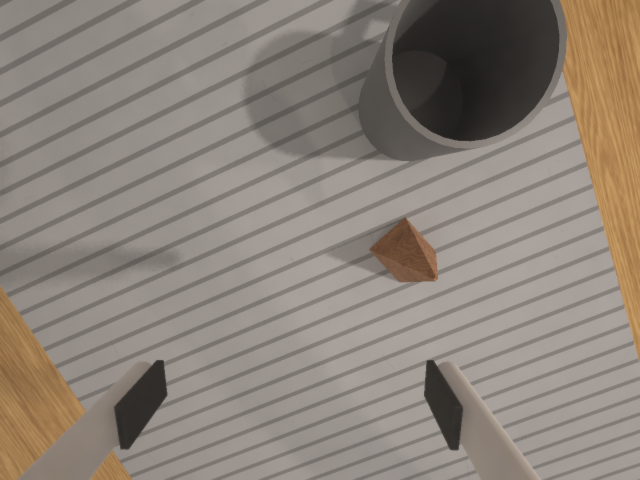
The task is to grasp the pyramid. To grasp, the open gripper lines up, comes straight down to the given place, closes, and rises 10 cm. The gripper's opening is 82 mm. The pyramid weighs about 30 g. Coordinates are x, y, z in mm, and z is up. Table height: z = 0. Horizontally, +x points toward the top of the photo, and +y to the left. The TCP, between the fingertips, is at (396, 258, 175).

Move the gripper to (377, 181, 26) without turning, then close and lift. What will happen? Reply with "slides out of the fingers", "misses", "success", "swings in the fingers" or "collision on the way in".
slides out of the fingers

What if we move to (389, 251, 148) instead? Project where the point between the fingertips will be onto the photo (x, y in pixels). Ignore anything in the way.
(316, 350)

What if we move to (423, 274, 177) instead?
(239, 298)

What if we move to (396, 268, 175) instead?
(264, 377)

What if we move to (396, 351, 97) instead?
(144, 289)
